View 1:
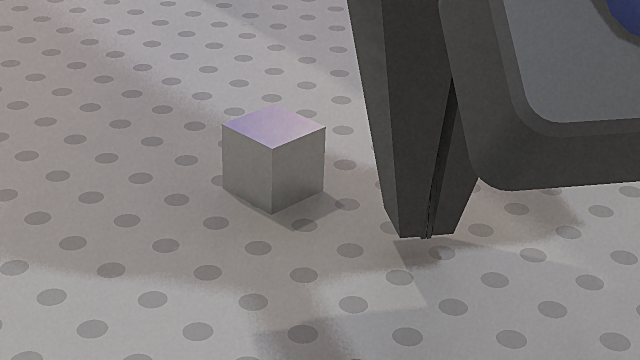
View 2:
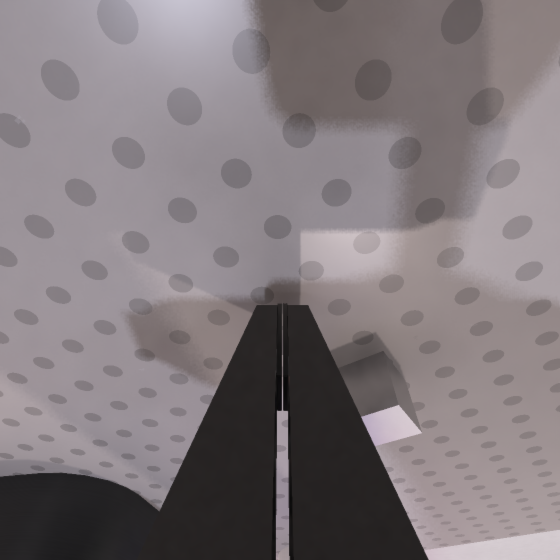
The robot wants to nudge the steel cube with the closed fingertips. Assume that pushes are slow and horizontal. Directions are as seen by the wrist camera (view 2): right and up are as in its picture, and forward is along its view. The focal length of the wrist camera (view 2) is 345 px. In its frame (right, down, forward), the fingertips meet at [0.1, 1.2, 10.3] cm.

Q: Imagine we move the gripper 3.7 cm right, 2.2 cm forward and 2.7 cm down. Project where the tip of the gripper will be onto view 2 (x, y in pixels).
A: [384, 389]

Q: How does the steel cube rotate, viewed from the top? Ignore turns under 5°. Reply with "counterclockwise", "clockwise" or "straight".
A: clockwise
